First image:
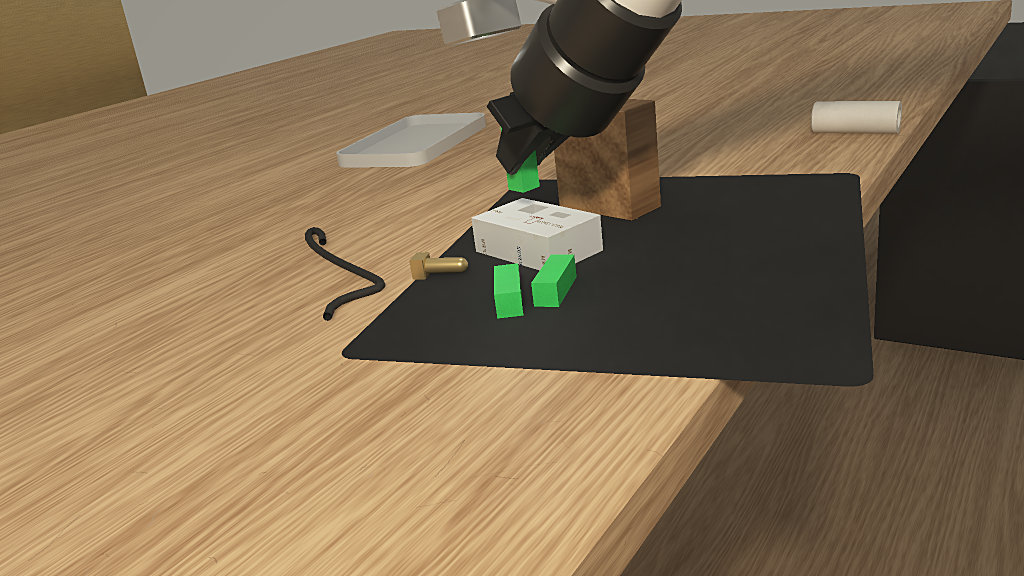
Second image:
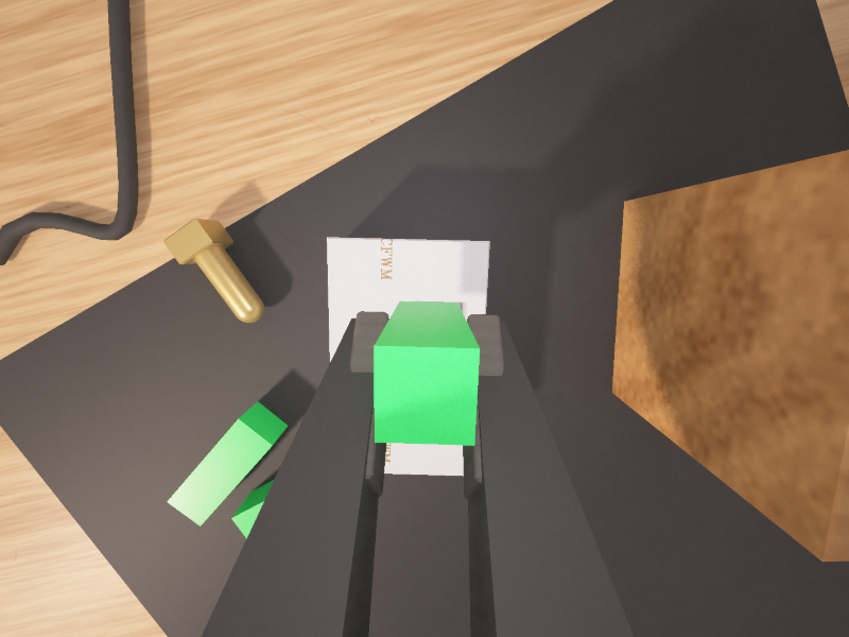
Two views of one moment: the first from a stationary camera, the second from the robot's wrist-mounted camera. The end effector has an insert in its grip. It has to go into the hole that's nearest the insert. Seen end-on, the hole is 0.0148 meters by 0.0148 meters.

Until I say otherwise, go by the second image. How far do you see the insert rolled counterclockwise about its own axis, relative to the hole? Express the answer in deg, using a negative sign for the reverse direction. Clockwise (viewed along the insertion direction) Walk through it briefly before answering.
Across its leading end, its midline runs from [399, 329] to [456, 331]
Matched to the hole, that would run from [399, 329] to [456, 331]
So it's rolled about 0°
Answer: 0
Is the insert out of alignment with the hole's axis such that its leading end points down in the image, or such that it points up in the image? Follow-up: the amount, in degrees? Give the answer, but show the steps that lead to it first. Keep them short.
Leading end at [427, 330]
30 mm back along its center line: [426, 369]
If it were straight, that would be at [426, 369]
The difference has a component of 0.0 px down in the image
At about 5.62 px/mm, that's 0.0 / 5.62 = 0.0 mm
Its rear end leans asin(0.0 / 30) = 0° that way
Answer: 0°
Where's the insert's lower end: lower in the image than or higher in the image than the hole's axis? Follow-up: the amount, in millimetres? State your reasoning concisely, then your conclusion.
Leading end at [427, 330], hole at [439, 327]
Gap along the axis ≈ 14.8 mm
Pushed straight in, it lands at [428, 319]
Its miss has a component of 8.1 px up in the image
Scale that way ≈ 3.41 px/mm
Offset = 8.1 / 3.41 = 2.4 mm
Answer: Higher, 2.4 mm
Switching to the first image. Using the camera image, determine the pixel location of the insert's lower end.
[524, 188]
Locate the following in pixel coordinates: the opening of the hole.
[532, 208]
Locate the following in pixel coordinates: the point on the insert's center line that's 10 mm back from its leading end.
[522, 173]
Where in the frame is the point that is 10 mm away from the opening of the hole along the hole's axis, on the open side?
[531, 194]
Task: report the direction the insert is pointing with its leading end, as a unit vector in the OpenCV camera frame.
[0.12, 0.91, 0.39]
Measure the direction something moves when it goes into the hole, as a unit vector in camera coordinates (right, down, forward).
[0.12, 0.91, 0.39]
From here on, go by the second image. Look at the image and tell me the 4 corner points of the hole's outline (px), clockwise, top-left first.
[414, 301], [466, 302], [464, 352], [413, 351]
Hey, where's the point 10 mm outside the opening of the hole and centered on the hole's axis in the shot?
[440, 335]
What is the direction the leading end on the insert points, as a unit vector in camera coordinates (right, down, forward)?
[0.02, -0.19, 0.98]
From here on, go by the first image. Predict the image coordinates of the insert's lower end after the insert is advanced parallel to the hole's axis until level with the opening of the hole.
[526, 209]
